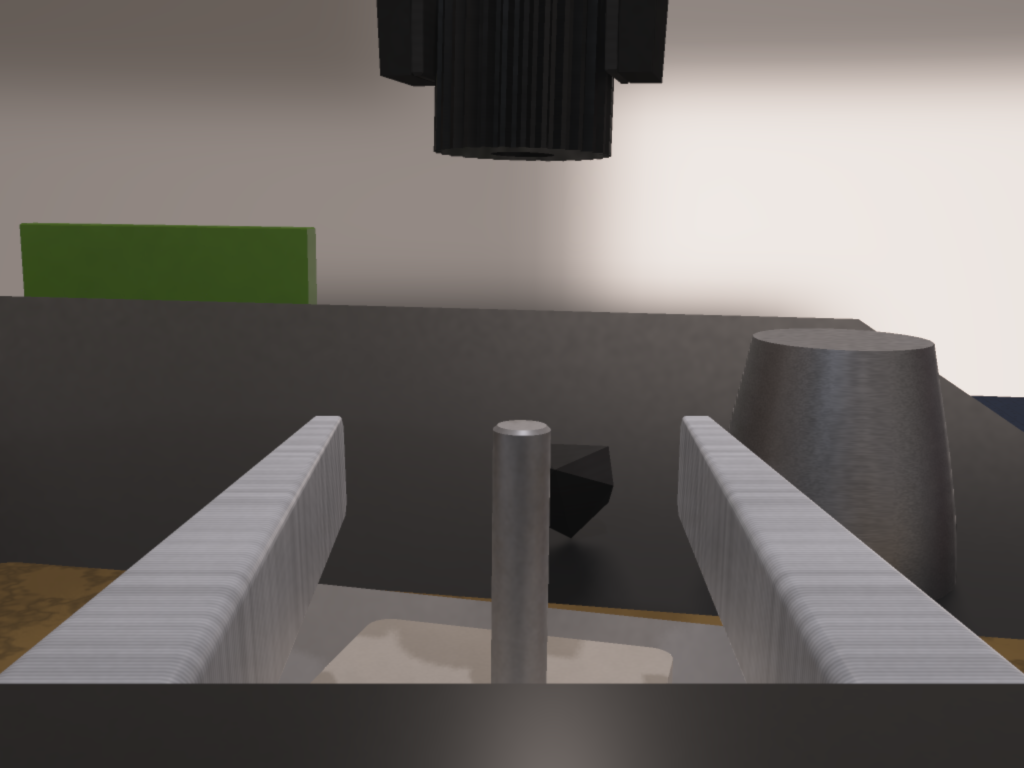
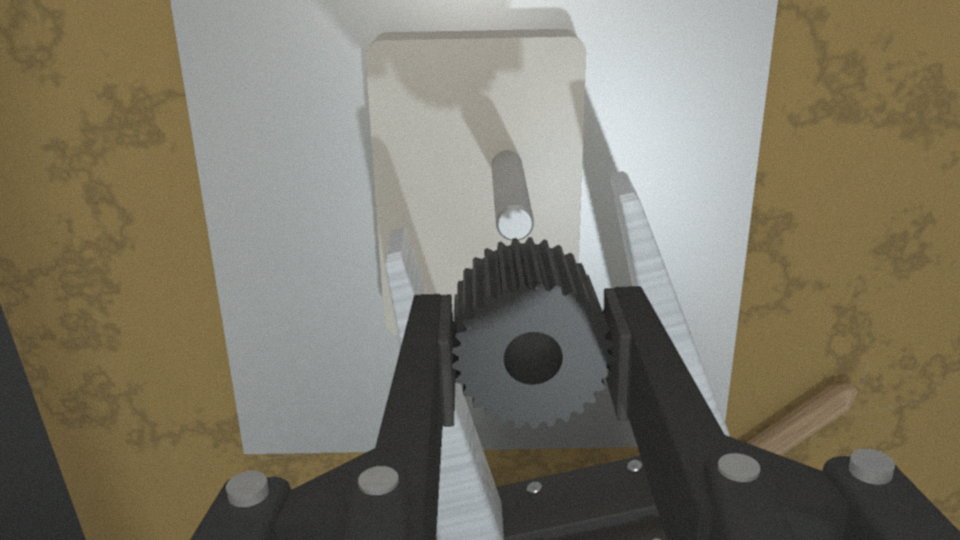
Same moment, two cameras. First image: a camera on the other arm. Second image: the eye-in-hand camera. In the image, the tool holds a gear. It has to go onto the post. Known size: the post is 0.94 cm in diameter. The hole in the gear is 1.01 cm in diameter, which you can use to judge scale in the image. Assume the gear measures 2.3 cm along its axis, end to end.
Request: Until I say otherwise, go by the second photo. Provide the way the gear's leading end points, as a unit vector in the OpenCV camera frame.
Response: [-0.01, -0.36, 0.93]
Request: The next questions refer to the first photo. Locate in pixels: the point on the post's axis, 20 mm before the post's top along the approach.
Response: (523, 302)
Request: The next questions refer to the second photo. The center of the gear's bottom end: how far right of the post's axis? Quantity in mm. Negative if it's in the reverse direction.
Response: -0.4
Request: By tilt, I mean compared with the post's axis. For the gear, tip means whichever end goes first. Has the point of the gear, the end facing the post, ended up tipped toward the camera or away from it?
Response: Away from it
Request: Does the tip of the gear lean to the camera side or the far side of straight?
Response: It leans to the far side, by 2°.
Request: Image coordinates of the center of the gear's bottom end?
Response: (524, 303)
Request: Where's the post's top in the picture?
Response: (515, 224)
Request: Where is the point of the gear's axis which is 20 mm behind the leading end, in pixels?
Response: (531, 349)
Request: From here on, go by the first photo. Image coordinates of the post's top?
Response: (521, 425)
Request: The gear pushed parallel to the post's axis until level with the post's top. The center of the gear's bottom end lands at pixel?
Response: (519, 425)
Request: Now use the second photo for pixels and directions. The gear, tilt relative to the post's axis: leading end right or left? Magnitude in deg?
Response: left, 1°
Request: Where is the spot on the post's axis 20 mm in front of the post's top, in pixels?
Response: (519, 255)
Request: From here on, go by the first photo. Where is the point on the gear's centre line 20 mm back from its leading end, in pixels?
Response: (526, 21)
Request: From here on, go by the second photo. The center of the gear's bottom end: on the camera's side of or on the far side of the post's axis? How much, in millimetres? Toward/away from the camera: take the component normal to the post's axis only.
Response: far side, 0.6 mm
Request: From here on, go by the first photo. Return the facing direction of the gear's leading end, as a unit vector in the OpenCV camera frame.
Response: [-0.03, 0.99, 0.13]
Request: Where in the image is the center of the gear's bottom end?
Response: (522, 154)
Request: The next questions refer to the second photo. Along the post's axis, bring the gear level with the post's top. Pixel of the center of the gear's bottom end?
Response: (513, 226)
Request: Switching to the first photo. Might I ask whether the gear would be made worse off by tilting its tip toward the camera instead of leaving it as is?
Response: Yes
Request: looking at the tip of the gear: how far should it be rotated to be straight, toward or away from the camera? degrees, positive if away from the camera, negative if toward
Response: +2°
